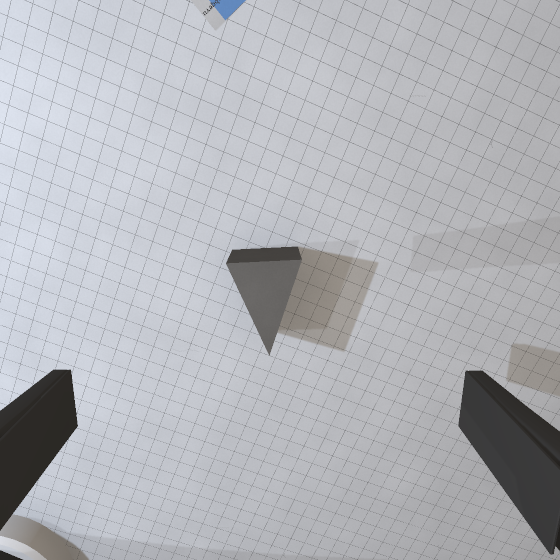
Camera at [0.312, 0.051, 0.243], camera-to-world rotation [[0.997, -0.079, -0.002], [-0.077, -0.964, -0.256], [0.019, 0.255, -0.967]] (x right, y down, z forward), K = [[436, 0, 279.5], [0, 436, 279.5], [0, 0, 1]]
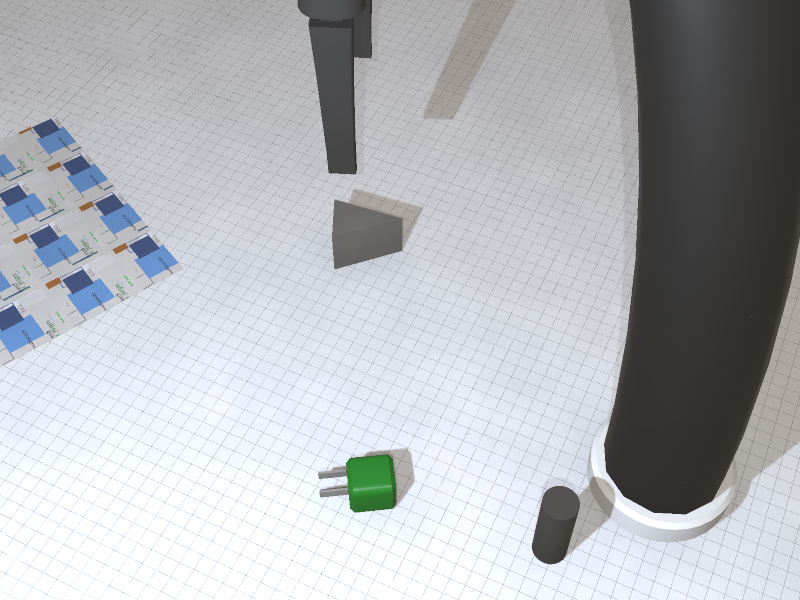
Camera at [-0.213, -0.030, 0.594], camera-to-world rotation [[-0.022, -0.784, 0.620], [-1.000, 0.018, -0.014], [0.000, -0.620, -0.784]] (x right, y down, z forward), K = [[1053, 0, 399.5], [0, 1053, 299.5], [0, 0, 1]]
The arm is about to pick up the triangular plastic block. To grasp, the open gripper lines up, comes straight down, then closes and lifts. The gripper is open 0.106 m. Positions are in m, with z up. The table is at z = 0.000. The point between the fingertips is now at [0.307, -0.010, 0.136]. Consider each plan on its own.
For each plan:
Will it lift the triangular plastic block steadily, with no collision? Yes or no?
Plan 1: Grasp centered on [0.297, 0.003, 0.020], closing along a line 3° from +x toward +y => Yes
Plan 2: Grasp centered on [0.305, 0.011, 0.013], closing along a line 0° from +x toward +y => Yes
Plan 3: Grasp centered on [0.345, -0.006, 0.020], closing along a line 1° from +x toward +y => No
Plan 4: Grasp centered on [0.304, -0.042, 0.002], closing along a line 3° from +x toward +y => Yes
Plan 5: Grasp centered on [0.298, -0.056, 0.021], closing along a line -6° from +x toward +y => No
